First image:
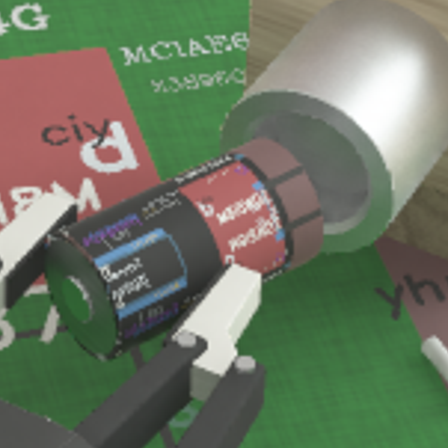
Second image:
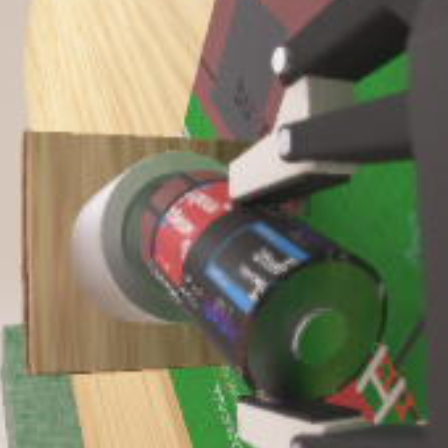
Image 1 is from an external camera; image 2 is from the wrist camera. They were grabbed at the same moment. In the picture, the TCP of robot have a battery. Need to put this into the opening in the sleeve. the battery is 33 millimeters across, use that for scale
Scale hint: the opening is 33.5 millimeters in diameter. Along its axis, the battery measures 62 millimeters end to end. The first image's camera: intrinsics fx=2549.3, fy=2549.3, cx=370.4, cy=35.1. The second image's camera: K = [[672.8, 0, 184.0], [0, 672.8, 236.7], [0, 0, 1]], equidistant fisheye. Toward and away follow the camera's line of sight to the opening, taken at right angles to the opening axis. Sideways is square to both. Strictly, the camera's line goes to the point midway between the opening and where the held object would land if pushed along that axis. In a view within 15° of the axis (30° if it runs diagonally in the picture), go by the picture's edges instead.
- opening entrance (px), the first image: (305, 173)
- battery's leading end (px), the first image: (283, 198)
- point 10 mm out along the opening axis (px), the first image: (287, 194)
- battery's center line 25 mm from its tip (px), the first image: (202, 238)
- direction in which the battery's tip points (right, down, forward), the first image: [0.77, -0.35, 0.53]
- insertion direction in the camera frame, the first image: [0.42, -0.50, 0.75]
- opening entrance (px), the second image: (185, 236)
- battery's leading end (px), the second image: (198, 230)
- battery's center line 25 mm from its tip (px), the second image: (238, 265)
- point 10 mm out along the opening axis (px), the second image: (198, 232)
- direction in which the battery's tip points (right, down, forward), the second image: [-0.35, -0.33, 0.88]
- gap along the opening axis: 13.0 mm
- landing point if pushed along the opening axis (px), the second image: (182, 235)
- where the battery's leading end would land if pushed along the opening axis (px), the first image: (306, 170)
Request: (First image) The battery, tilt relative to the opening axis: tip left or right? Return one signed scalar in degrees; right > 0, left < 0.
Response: +22
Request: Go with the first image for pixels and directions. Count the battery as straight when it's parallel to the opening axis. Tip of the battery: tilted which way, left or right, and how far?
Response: 22° to the right
